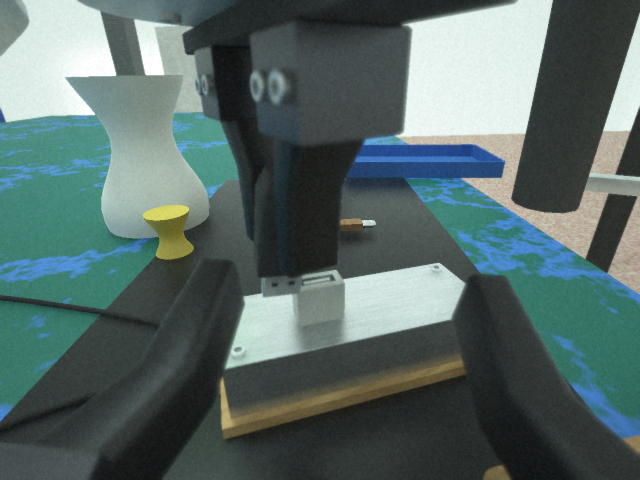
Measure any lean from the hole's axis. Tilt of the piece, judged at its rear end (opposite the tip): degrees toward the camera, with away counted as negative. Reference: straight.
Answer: 16°
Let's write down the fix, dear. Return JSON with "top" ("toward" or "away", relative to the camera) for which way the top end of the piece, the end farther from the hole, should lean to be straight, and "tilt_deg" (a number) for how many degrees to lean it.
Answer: {"top": "away", "tilt_deg": 16}
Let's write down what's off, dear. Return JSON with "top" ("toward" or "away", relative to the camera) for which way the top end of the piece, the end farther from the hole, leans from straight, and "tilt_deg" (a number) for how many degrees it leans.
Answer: {"top": "toward", "tilt_deg": 16}
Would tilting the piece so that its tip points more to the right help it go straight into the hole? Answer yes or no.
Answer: yes
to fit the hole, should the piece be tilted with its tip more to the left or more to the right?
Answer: right
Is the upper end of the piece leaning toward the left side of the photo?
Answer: No
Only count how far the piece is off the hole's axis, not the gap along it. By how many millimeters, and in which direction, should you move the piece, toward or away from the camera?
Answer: 8.9 mm away from the camera
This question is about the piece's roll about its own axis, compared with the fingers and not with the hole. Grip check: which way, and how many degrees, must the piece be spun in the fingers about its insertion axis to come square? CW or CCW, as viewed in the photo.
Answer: CCW 14°
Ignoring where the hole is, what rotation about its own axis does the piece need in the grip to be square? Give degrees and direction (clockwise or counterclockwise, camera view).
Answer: 14° counterclockwise
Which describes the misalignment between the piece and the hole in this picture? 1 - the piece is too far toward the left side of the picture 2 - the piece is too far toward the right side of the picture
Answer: 1
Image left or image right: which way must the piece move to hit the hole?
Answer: Image right
